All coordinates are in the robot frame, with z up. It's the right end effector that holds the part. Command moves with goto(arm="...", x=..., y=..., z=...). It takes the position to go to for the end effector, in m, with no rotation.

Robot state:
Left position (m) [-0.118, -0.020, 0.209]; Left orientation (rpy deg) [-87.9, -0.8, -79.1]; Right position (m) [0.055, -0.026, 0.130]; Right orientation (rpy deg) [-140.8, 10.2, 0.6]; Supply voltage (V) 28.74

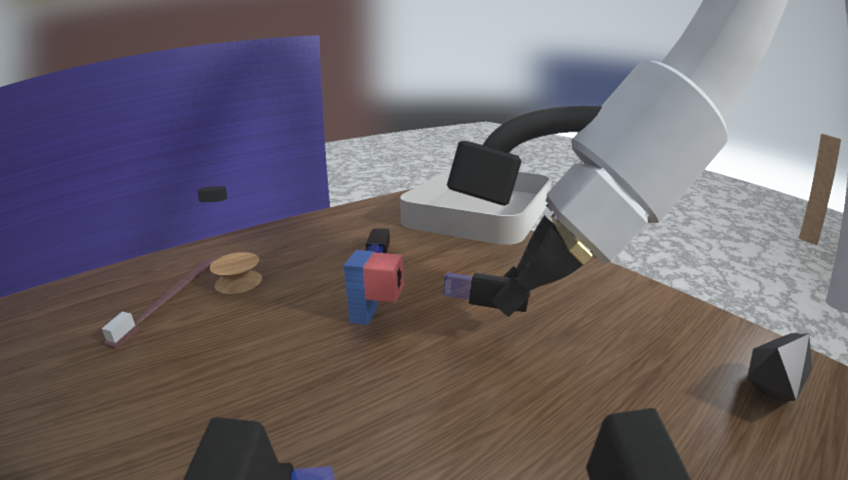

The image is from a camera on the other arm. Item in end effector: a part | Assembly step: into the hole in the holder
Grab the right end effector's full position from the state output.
[0.055, -0.026, 0.130]
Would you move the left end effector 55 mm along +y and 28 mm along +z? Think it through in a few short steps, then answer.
Now at [-0.118, -0.020, 0.209]
Move by [0.000, 0.055, 0.028]
x: -0.118 + 0.000 = -0.118
y: -0.020 + 0.055 = 0.035
z: 0.209 + 0.028 = 0.237
So: goto(arm="left", x=-0.118, y=0.035, z=0.237)
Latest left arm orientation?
[-87.9, -0.8, -79.1]
